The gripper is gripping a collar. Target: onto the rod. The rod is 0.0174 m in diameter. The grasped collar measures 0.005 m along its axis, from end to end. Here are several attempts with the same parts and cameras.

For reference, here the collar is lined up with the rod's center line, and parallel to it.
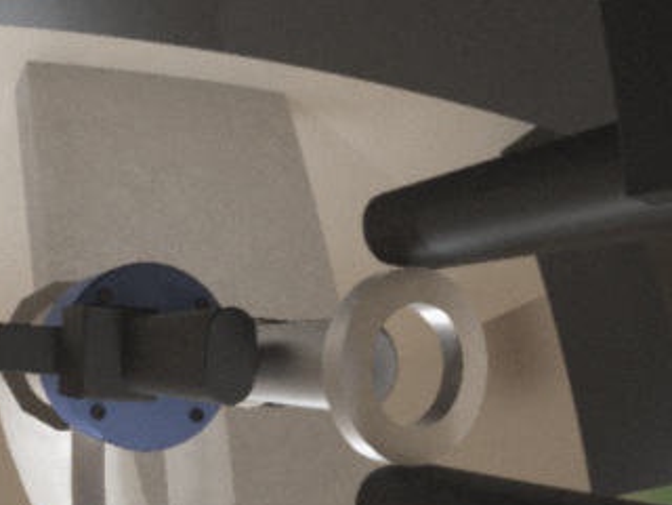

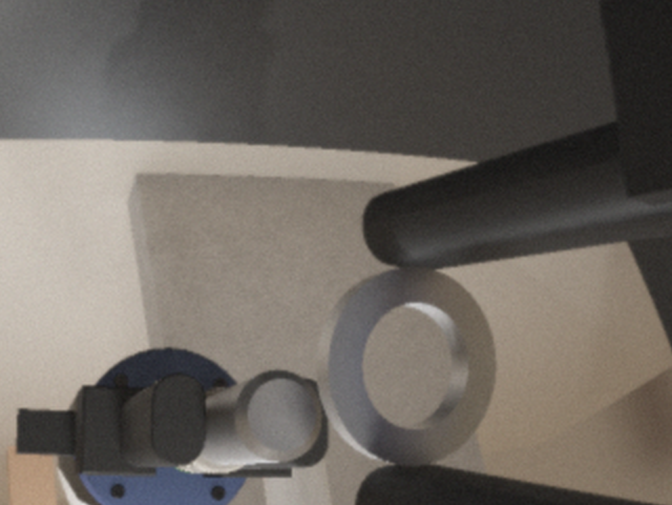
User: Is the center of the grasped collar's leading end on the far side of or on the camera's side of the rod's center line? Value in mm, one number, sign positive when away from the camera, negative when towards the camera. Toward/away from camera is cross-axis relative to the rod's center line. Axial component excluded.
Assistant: 17.6
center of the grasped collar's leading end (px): [402, 366]
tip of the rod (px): [282, 414]
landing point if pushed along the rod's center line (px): [361, 379]
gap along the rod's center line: 17.0 mm

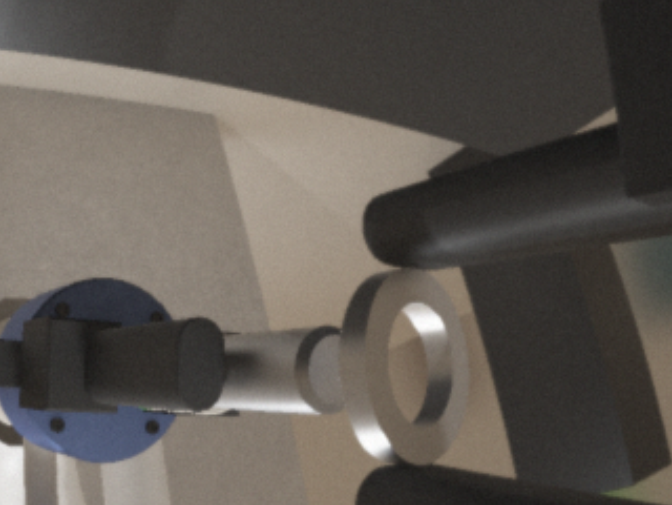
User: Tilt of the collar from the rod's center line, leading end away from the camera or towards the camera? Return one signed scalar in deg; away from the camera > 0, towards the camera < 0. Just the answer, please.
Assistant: -11
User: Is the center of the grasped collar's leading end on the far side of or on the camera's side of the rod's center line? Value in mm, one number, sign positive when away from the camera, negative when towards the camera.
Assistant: -2.4
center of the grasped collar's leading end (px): [396, 367]
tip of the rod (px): [335, 369]
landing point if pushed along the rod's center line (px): [326, 369]
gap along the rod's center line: 19.0 mm

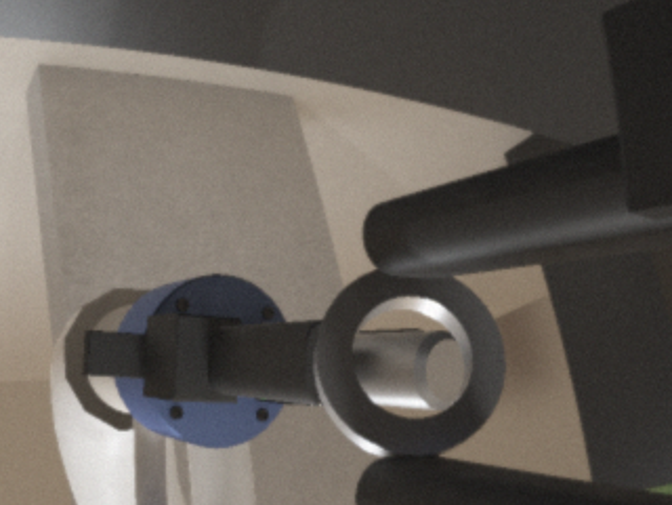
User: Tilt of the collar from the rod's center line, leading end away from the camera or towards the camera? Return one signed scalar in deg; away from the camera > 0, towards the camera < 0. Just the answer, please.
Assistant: 29
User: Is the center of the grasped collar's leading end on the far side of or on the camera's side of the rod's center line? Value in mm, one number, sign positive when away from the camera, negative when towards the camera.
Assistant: -29.3
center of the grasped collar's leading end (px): [407, 365]
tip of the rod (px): [448, 370]
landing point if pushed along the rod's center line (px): [340, 364]
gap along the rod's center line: 20.4 mm

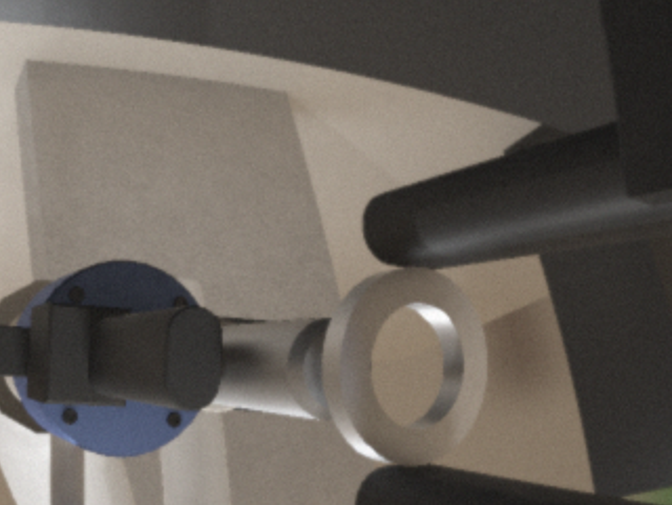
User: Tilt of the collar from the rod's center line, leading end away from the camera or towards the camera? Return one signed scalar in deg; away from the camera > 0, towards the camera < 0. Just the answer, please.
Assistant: 0
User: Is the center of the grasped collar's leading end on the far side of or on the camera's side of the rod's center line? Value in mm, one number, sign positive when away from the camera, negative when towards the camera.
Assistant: 11.0
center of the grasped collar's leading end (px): [399, 366]
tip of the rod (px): [337, 369]
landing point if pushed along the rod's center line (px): [388, 365]
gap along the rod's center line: 3.1 mm

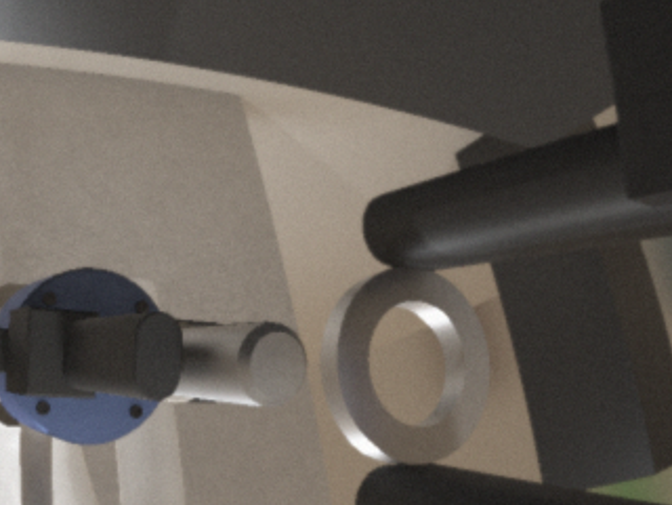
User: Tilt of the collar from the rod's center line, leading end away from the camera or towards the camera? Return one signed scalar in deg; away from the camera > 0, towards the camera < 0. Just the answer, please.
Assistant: 7
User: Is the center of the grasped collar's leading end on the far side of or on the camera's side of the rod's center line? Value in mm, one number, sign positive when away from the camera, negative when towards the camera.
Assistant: 5.0
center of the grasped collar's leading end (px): [400, 367]
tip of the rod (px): [278, 365]
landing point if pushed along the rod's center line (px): [298, 364]
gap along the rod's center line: 30.9 mm

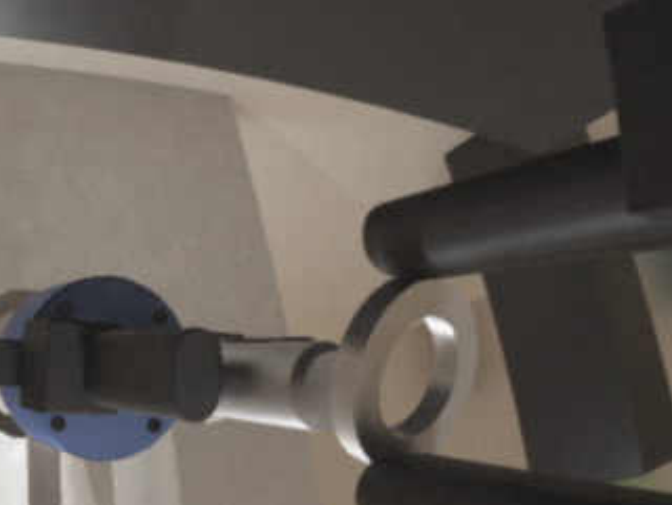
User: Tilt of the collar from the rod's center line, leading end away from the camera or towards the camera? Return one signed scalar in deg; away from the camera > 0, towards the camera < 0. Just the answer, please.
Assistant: -7
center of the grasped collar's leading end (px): [397, 369]
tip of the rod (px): [331, 387]
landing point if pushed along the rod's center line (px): [332, 368]
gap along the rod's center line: 18.1 mm
